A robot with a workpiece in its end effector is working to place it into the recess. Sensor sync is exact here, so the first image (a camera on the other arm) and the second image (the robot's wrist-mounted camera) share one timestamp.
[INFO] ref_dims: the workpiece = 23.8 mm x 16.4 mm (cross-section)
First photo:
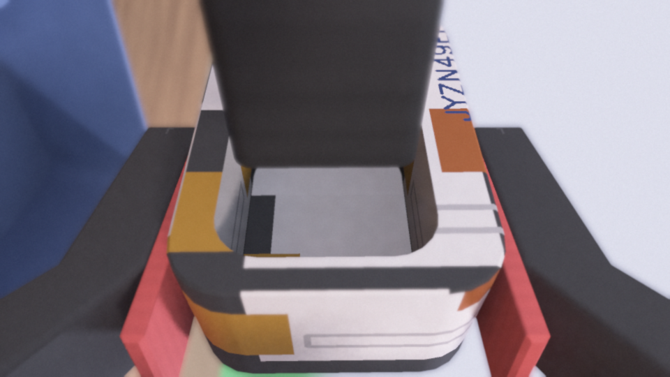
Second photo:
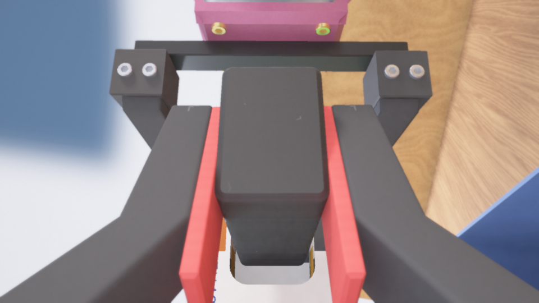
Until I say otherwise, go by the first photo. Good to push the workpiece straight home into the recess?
Yes. It's lined up and straight, so push it straight in.

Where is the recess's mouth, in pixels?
(326, 145)

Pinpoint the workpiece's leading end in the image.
(325, 90)

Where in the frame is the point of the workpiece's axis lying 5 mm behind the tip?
(324, 49)

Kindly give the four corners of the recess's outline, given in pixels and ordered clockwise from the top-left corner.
(241, 67), (410, 66), (445, 256), (206, 258)

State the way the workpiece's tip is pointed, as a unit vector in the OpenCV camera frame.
[0.00, 0.64, 0.77]

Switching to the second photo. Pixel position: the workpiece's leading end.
(272, 220)

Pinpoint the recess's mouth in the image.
(272, 228)

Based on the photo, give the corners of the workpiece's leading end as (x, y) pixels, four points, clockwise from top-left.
(246, 182), (298, 182), (301, 262), (243, 262)

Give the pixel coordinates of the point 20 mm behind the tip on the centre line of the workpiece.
(272, 194)

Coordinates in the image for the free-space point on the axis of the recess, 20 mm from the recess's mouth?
(272, 205)

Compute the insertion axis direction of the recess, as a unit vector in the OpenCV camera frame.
[0.01, 0.44, 0.90]

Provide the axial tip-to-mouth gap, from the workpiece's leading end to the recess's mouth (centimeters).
0.80

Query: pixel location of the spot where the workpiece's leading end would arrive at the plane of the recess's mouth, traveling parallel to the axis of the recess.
(272, 228)

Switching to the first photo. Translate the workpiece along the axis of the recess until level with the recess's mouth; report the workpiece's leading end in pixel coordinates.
(326, 144)

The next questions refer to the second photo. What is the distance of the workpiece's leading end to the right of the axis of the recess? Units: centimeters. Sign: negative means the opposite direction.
0.00
